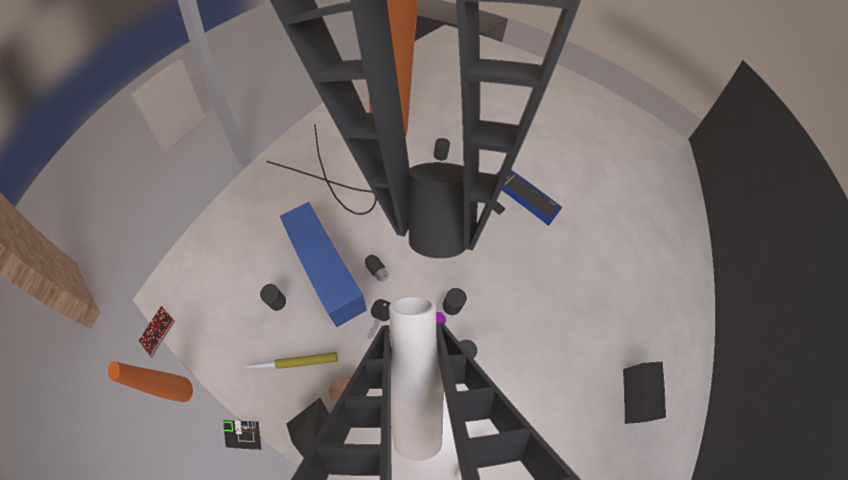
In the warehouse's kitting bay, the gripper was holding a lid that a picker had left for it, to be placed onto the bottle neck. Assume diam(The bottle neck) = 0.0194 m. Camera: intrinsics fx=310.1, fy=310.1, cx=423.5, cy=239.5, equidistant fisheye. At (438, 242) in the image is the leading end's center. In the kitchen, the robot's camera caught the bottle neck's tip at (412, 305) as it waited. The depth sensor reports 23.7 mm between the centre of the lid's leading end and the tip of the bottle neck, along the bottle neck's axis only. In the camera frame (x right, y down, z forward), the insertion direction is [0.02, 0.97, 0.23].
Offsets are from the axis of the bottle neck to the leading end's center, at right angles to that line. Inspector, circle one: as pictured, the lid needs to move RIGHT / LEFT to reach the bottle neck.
Left
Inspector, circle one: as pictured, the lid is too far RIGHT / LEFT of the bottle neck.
Right
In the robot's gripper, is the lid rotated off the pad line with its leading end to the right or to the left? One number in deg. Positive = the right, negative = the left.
0
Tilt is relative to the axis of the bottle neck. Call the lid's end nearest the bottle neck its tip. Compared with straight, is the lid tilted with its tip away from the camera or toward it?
It's tilted with its tip away from the camera.
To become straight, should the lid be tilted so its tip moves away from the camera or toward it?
It should be tilted so its tip moves toward the camera.
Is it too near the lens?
No
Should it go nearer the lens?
Yes
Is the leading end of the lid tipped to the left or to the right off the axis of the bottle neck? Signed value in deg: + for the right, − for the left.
-2
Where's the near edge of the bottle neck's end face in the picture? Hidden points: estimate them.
(411, 315)
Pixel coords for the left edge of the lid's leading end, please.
(408, 241)
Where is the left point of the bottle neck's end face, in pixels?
(389, 305)
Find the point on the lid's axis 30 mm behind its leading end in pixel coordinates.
(441, 174)
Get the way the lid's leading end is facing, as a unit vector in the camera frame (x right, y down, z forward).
[-0.02, 0.86, 0.51]
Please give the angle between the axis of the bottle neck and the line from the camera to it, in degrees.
65°
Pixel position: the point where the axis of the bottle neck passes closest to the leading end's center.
(411, 249)
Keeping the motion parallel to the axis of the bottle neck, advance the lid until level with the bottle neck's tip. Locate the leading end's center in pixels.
(438, 294)
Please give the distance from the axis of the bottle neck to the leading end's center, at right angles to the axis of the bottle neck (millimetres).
16 mm
